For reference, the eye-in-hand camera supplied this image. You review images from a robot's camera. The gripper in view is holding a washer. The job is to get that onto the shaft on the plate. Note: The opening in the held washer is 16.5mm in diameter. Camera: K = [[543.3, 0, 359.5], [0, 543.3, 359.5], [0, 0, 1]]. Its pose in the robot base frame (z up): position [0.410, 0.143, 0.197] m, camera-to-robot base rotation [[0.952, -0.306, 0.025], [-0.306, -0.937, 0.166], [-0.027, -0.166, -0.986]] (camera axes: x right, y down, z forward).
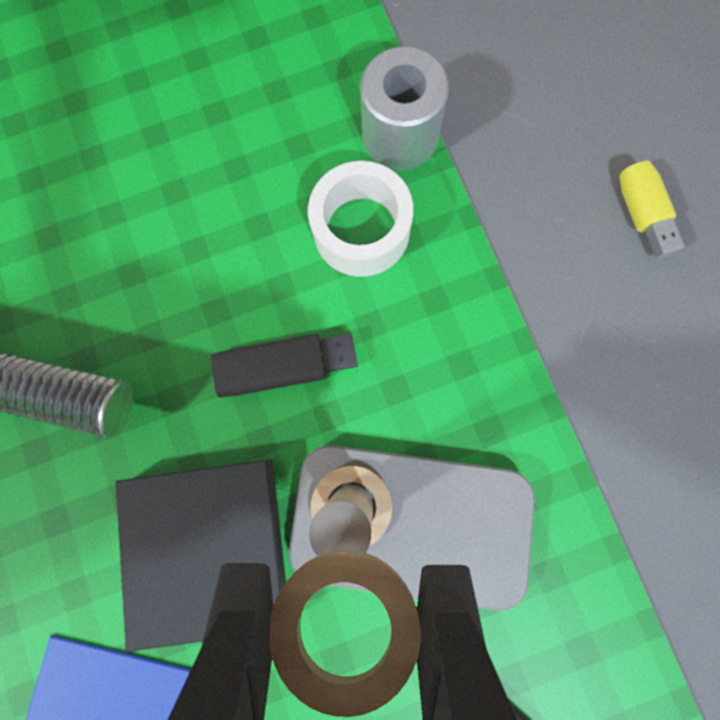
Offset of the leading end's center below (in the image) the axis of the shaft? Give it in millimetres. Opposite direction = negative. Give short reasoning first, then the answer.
Leading end at (345, 626), shaft at (340, 533)
Gap along the axis ≈ 20.7 mm
Pushed straight on, it lands at (350, 596)
Its miss has a component of 62.6 px down in the image
Scale that way ≈ 4.73 px/mm
Offset = 62.6 / 4.73 = 13.2 mm
Final answer: 13.2

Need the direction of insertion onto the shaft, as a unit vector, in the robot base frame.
[0.00, 0.00, -1.00]

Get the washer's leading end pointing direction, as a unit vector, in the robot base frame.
[0.01, -0.05, -1.00]

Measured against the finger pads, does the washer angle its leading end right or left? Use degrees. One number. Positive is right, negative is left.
4

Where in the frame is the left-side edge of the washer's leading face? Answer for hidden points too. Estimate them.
(273, 625)

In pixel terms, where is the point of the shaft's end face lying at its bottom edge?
(340, 566)

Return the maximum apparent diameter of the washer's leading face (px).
158 px

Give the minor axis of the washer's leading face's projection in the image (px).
145 px

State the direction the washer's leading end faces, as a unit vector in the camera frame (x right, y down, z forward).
[0.05, 0.21, 0.98]

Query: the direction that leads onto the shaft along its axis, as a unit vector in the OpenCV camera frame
[0.03, 0.17, 0.99]

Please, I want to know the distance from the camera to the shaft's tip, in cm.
12.8 cm

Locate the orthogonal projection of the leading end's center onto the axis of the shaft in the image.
(333, 550)
